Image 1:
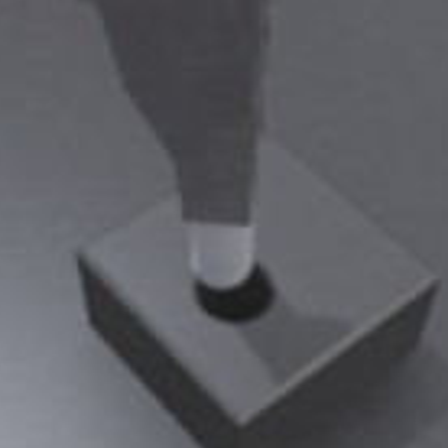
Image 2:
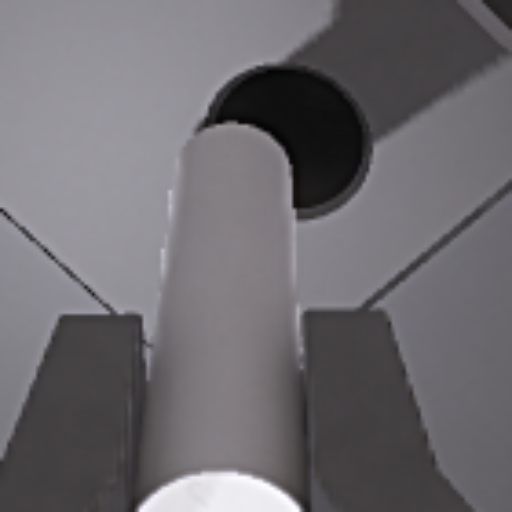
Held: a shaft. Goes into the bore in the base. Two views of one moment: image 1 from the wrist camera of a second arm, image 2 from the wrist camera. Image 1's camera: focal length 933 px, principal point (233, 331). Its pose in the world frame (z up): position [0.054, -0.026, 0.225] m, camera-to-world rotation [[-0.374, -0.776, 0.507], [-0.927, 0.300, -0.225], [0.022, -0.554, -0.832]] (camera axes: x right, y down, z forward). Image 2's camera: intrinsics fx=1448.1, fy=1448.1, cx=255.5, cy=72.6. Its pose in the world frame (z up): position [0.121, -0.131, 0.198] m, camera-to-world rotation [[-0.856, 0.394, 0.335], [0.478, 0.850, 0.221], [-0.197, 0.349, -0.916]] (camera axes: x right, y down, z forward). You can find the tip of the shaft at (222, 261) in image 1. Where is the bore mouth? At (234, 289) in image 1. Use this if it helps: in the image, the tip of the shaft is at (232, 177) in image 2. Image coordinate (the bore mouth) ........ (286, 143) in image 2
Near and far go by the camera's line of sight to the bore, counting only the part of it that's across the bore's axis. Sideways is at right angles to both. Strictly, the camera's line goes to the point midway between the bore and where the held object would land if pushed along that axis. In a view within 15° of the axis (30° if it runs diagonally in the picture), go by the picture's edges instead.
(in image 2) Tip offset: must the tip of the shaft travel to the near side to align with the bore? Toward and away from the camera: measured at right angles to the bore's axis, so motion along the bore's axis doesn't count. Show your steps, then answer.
Image 2: tip at (232, 177), bore at (286, 143)
Image 1: tip at (222, 261), bore at (234, 289)
Let g be the gap along the axis, d the offset away from image 2's camera, and s the offset to the right in image 2
s ≈ -4.2 mm
In image 2 it looks 6.6 mm out along the axis: 0.43 g + 0.9 d + 0.02 s = 6.6
In image 1 it looks -3.4 mm across the axis (right is positive): -0.88 d - 0.48 s = -3.4
Solving: g = 2.7 mm, d = 6.2 mm
Answer: yes

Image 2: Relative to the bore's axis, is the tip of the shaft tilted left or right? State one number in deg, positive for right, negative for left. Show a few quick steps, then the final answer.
Tip at (232, 177)
50 mm back along its center line: (224, 409)
If it were straight, that would be at (117, 403)
The difference has a component of 99.4 px right
At about 10.89 px/mm, that's 99.4 / 10.89 = 9.1 mm
Its rear end leans asin(9.1 / 50) = 10° that way, so its tip points left
Answer: -10
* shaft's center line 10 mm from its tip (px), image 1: (221, 242)
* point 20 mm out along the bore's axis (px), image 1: (236, 238)
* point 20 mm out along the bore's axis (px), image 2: (254, 214)
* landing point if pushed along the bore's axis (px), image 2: (236, 169)
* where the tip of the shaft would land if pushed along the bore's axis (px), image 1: (222, 267)
